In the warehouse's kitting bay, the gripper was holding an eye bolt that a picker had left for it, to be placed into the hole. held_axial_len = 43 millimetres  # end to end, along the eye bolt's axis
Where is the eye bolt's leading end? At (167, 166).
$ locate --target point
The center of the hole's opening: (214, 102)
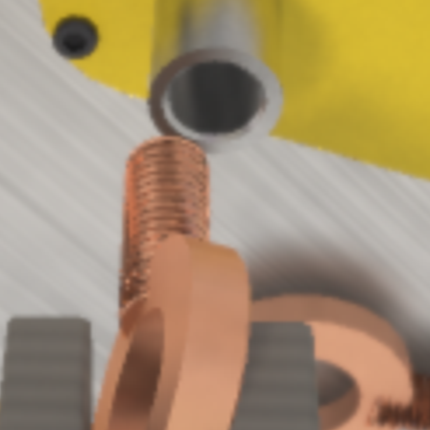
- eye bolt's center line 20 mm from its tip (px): (163, 315)
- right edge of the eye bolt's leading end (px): (208, 167)
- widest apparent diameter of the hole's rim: 93 px
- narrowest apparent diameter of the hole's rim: 74 px
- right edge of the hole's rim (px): (261, 103)
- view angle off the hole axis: 37.2°
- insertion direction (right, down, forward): [0.13, -0.72, 0.68]
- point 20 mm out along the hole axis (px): (210, 250)
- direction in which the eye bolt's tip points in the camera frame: [0.11, -0.72, 0.69]
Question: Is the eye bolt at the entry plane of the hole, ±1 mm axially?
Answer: yes
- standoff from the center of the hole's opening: 0.1 cm
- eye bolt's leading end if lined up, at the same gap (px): (214, 107)
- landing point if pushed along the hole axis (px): (167, 161)
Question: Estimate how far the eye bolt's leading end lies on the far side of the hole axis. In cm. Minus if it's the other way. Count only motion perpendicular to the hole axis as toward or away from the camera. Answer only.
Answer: +0.7
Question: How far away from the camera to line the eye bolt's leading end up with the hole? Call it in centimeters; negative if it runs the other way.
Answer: -0.7
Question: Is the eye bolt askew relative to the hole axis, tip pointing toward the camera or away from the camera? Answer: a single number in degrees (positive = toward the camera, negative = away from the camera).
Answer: -0.2
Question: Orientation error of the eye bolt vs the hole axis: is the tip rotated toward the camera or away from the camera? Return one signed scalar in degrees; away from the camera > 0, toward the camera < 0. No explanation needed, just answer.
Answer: +0.2
